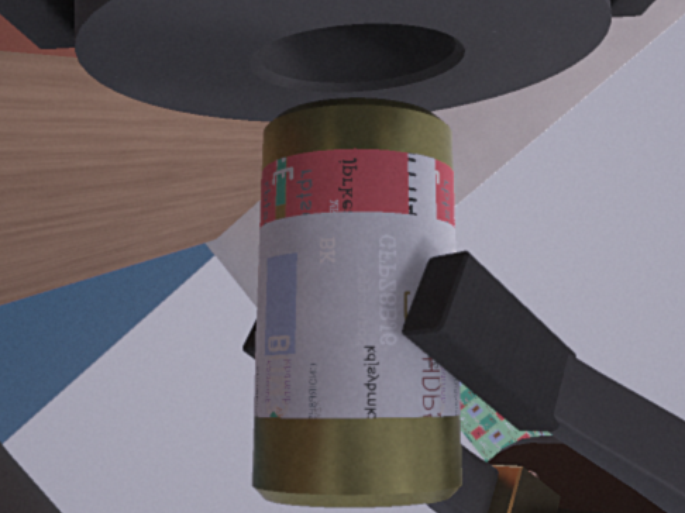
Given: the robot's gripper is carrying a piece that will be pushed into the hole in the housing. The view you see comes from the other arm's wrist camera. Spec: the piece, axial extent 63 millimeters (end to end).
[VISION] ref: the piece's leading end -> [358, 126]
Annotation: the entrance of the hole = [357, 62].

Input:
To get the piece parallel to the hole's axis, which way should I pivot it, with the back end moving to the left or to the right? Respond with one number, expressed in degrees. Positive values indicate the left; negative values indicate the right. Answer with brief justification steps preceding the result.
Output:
Leading end at [358, 126]
50 mm back along its center line: [357, 411]
If it were straight, that would be at [377, 408]
The difference has a component of 19.5 px to the left
At about 5.91 px/mm, that's 19.5 / 5.91 = 3.3 mm
Its back end leans asin(3.3 / 50) = 4° that way, so its leading end points to the right
=> -4
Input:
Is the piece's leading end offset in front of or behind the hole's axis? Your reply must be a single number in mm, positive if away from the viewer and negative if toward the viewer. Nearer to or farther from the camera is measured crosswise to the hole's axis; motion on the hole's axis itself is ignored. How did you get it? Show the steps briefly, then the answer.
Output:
Leading end at [358, 126], hole at [357, 62]
Gap along the axis ≈ 10.5 mm
Pushed straight in, it lands at [354, 70]
Its miss has a component of 8.4 px away from the viewer
Scale that way ≈ 1.68 px/mm
Offset = 8.4 / 1.68 = 5.0 mm
=> 5.0
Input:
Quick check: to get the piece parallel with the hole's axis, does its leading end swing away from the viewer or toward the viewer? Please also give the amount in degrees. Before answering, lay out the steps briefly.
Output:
If it were straight, the piece would be seen about 76° from end-on
It's seen about 72° from end-on
Its back end leans 76 - 72 = 4° toward the viewer, so its leading end points away from the viewer
=> Toward, 4 deg
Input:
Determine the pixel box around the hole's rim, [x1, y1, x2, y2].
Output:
[258, 26, 456, 90]
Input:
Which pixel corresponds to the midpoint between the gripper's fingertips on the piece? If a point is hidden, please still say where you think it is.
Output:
[342, 304]
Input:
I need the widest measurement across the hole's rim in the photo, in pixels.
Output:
198 px
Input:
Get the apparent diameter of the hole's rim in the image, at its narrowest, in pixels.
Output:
62 px
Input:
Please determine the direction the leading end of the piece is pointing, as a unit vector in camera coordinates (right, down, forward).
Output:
[-0.01, -0.97, 0.26]
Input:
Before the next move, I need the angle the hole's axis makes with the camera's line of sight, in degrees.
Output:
72 deg
